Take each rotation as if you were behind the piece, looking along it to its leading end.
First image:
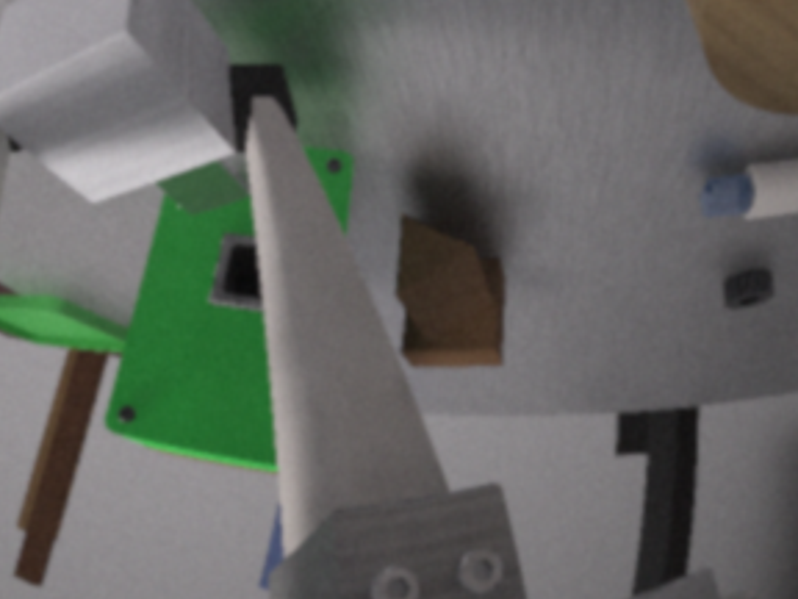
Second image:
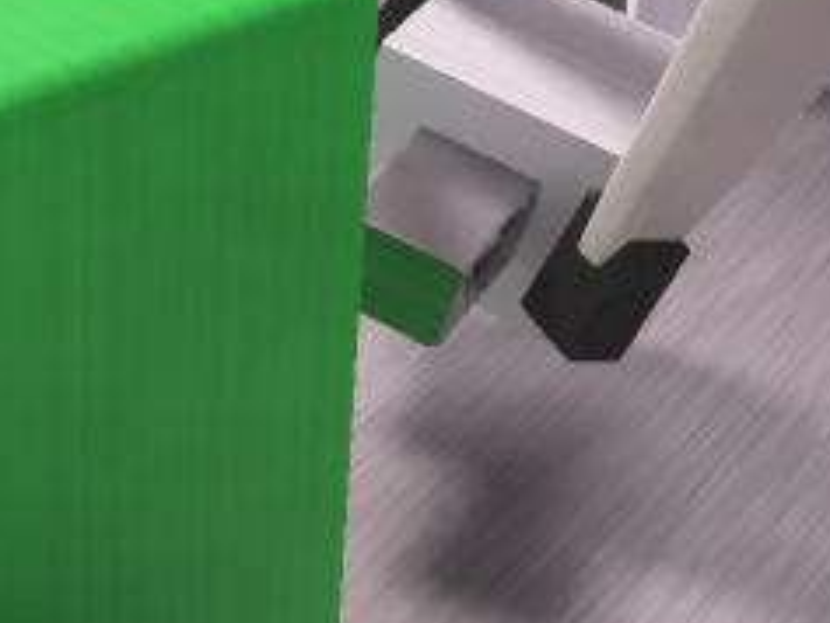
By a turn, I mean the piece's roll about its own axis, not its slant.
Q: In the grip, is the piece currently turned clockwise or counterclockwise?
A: clockwise
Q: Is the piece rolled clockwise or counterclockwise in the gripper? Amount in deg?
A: 3° clockwise
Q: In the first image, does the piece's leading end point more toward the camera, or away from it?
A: away
